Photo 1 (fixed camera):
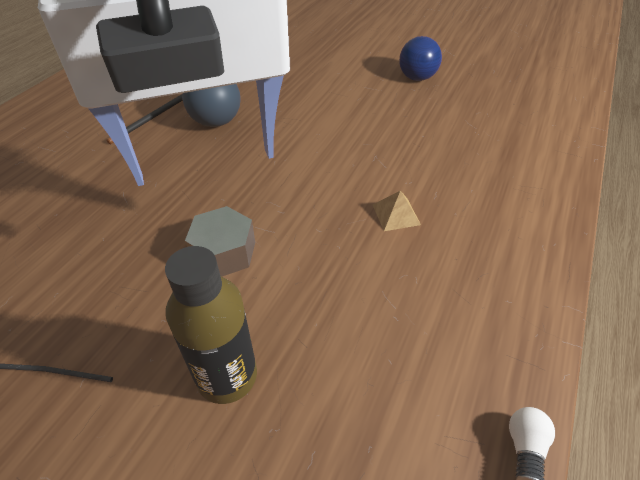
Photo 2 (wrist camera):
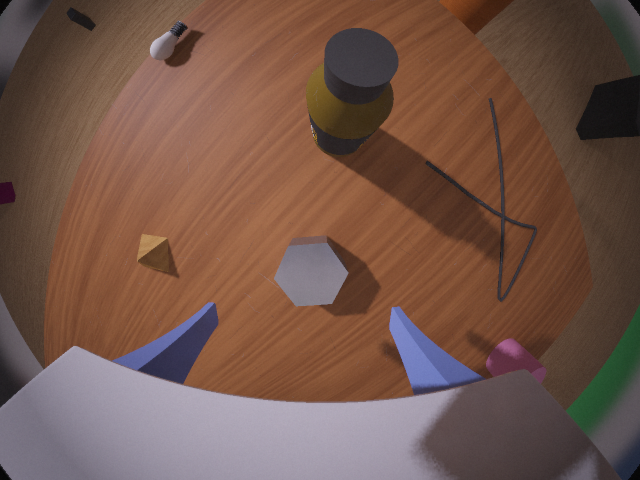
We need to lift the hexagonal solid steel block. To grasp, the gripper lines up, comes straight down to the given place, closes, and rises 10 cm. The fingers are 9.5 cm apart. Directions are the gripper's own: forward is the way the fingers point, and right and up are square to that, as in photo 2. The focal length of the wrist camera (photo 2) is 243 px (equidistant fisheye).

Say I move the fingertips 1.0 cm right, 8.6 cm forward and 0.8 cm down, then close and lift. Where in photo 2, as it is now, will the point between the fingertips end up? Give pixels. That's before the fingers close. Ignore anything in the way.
(321, 276)

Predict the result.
It's held firmly, and lifts cleanly.

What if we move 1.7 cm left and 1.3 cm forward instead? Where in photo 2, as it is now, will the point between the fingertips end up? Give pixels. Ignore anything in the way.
(274, 306)

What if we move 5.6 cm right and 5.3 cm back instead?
(444, 383)
